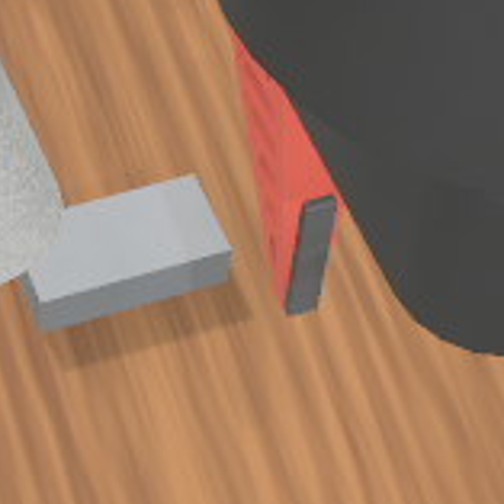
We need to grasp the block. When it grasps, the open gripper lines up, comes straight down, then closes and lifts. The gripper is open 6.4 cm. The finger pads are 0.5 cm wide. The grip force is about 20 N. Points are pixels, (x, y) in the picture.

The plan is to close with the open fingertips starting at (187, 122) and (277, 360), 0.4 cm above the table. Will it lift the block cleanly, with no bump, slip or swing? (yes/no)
no
